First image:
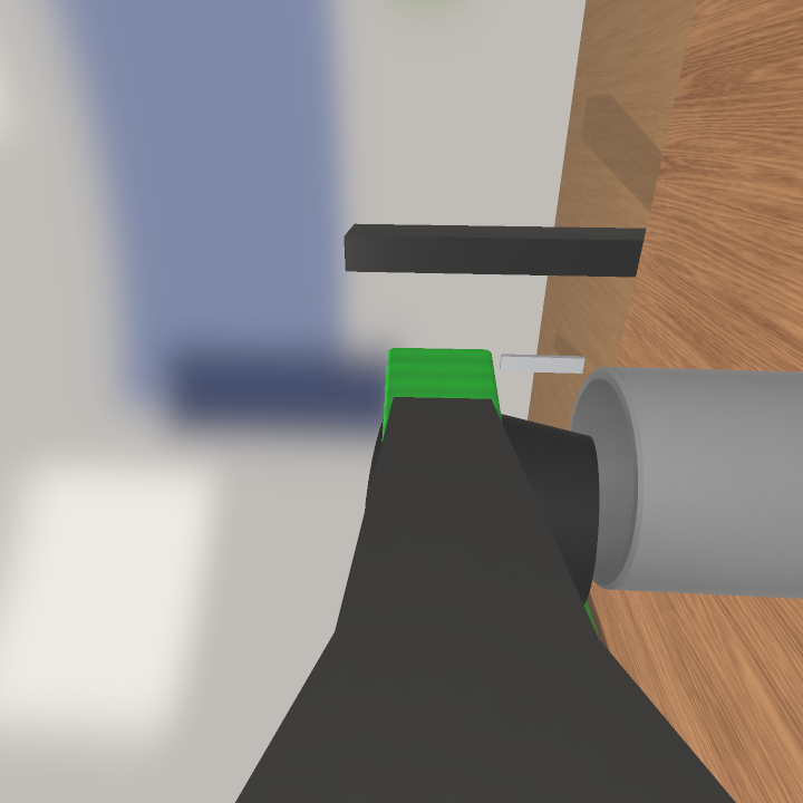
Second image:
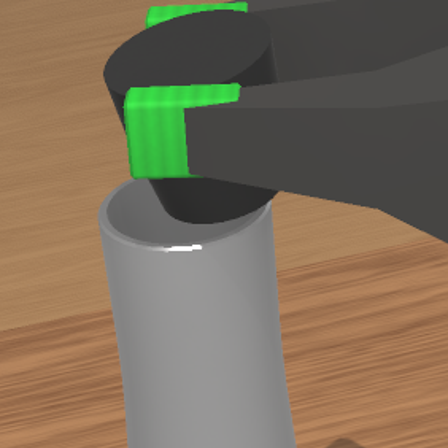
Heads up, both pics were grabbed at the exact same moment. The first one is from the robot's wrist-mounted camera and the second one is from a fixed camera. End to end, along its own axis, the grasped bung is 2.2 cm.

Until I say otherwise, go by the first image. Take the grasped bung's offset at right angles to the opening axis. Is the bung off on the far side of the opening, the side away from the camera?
No

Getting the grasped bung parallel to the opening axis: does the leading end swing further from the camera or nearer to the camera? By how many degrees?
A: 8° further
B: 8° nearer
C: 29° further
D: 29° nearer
A

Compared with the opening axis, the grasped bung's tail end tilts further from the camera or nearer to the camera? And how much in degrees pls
8° further

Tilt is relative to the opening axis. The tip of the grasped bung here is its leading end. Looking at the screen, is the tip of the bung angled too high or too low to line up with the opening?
Too low
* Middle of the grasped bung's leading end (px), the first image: x=583, y=518
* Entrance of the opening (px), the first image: x=594, y=474
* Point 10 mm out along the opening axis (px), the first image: x=510, y=471
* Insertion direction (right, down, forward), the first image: [1.00, 0.03, -0.05]
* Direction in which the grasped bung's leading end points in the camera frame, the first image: [0.98, 0.08, -0.20]
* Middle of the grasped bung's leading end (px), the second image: x=223, y=186
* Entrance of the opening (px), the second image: x=183, y=203
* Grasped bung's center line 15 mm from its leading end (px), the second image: x=198, y=98
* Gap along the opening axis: 2.5 mm
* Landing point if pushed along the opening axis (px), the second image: x=224, y=201
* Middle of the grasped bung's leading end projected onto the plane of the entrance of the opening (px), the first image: x=605, y=519
